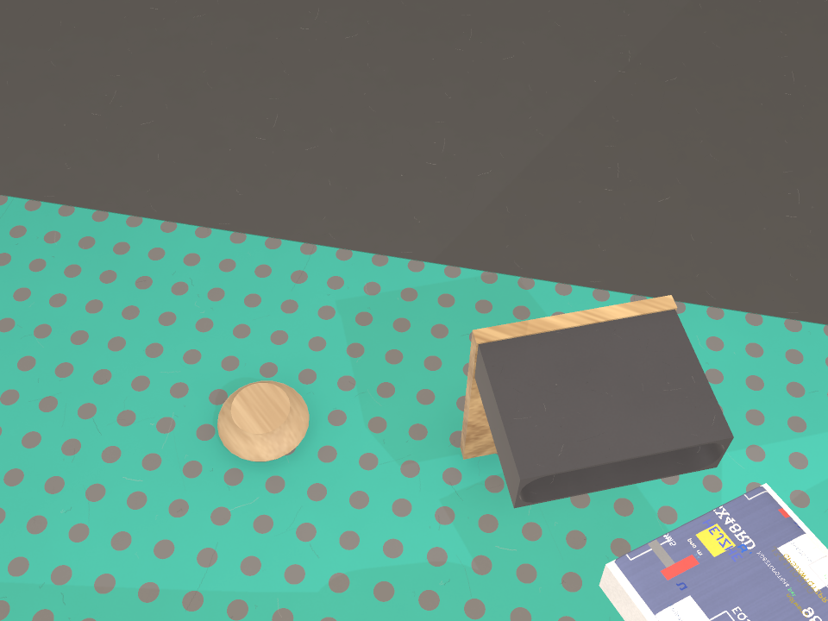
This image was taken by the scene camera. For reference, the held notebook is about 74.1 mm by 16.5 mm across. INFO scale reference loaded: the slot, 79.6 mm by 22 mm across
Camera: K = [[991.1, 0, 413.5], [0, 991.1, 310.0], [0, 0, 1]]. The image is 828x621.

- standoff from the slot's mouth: 26 mm
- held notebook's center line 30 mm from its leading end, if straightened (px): x=717, y=612
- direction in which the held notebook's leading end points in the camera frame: [-0.47, -0.64, 0.61]
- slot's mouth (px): x=622, y=473
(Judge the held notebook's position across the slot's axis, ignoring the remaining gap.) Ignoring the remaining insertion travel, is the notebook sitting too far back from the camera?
Yes.
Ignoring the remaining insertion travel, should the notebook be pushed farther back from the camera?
No.
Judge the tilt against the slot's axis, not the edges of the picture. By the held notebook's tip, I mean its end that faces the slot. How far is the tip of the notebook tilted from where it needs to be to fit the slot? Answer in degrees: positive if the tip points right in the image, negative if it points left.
-18°
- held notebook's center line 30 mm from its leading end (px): x=741, y=600
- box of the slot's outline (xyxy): [520, 443, 723, 502]
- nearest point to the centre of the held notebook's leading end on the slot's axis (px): x=647, y=538
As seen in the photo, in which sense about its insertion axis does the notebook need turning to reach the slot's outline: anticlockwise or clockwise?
anticlockwise
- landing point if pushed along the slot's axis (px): x=659, y=468
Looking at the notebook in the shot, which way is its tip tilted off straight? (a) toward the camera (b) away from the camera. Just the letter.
b
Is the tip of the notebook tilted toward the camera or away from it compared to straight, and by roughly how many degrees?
Away from the camera, 2°
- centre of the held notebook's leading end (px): x=685, y=532
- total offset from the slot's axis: 15 mm
